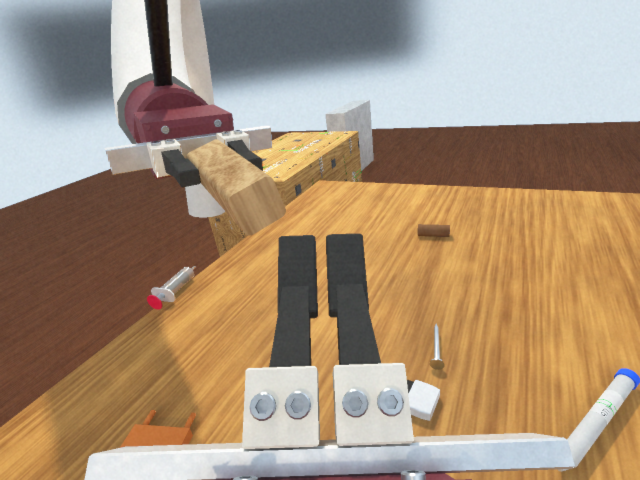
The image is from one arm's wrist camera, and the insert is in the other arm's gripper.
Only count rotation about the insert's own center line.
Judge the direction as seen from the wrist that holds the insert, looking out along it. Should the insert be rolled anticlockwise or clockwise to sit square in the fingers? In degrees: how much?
Anticlockwise, 18°

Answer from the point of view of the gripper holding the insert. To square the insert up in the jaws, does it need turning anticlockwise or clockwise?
Anticlockwise
